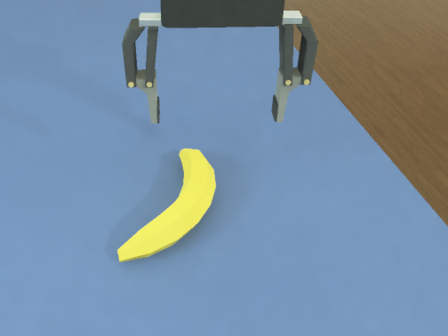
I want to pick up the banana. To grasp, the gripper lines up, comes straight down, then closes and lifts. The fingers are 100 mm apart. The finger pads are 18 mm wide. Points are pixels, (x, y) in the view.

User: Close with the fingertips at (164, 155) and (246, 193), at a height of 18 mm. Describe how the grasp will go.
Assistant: It slips out of the fingers as they lift.
